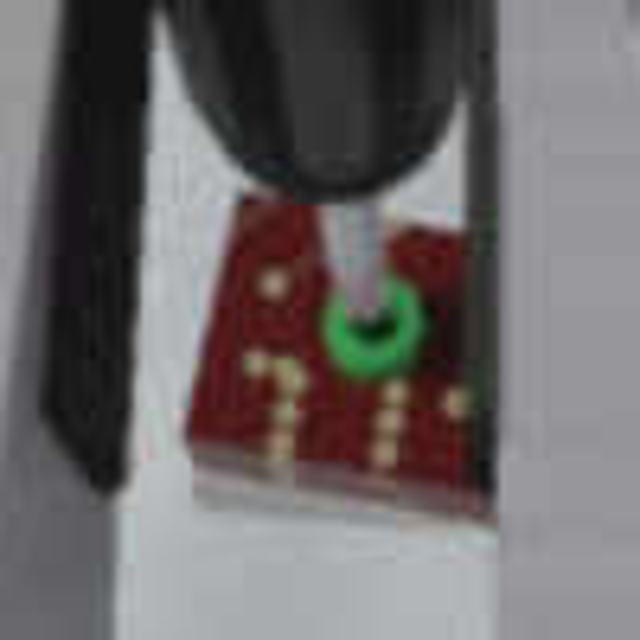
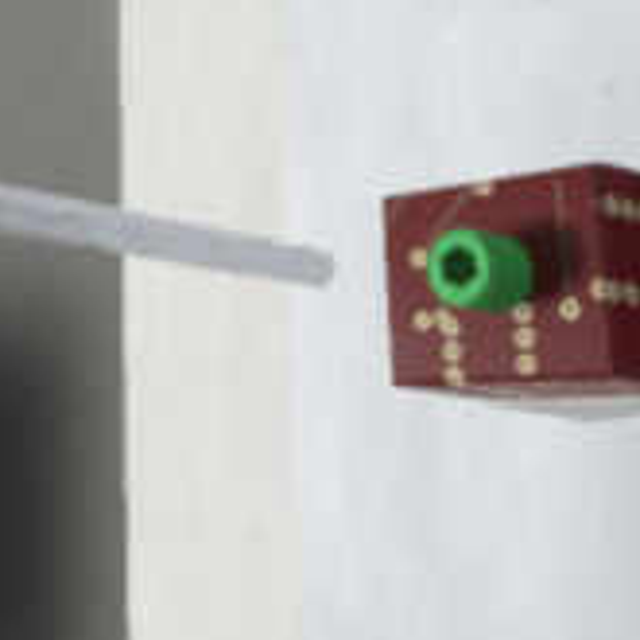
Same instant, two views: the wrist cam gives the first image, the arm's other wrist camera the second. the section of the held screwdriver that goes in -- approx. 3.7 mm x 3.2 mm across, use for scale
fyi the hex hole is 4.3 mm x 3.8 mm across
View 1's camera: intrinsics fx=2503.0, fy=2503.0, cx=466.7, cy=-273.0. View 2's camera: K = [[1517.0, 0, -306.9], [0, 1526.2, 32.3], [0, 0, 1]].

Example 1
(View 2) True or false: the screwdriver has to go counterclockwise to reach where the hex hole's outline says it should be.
False.

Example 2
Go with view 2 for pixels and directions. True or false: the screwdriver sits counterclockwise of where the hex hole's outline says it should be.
True.
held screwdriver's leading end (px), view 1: (363, 296)
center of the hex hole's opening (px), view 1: (375, 319)
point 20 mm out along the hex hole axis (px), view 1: (367, 251)
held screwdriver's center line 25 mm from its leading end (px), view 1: (348, 192)
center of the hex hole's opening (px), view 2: (458, 266)
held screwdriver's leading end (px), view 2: (322, 269)
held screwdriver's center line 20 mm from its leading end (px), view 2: (148, 236)
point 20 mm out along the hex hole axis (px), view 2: (305, 236)
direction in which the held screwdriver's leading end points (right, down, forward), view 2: [0.90, 0.20, 0.39]
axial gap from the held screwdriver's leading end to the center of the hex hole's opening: 18.2 mm
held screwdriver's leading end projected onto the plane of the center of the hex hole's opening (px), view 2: (462, 295)
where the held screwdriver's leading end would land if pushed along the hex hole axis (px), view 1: (370, 355)
